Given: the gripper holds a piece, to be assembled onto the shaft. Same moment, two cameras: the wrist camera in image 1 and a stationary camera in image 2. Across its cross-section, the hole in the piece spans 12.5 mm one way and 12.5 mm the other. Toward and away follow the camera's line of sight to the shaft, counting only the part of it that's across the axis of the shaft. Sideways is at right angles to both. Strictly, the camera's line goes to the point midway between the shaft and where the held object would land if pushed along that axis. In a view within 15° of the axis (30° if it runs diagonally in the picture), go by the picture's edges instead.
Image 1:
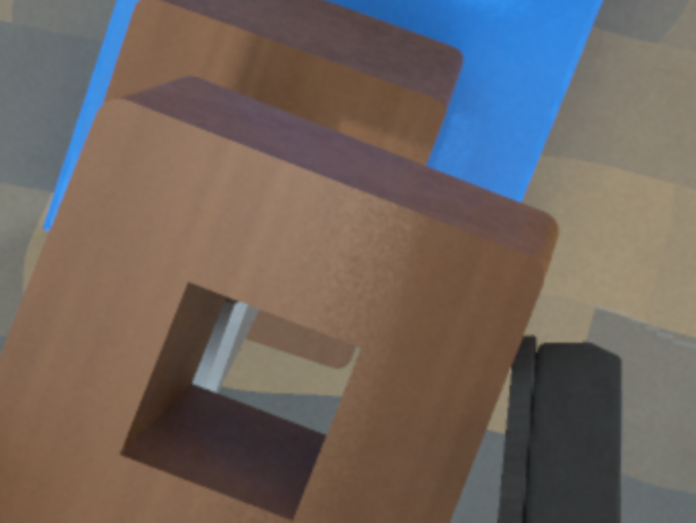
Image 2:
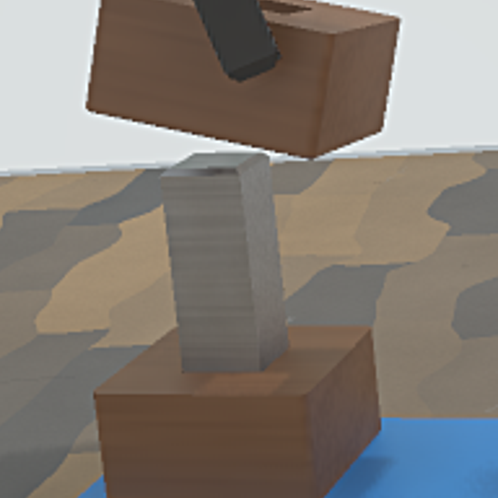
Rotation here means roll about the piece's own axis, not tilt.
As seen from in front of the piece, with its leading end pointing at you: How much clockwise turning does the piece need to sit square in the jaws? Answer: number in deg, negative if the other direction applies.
21.8
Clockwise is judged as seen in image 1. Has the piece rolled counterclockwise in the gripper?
No
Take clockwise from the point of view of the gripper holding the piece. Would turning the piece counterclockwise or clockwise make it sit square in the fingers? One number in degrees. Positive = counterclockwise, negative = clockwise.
21.8
